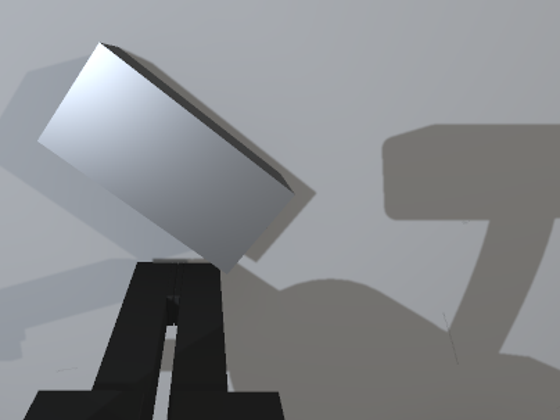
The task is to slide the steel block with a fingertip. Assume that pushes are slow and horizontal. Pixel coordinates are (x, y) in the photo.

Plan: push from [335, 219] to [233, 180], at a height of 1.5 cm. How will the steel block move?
It slides along with almost no turn.
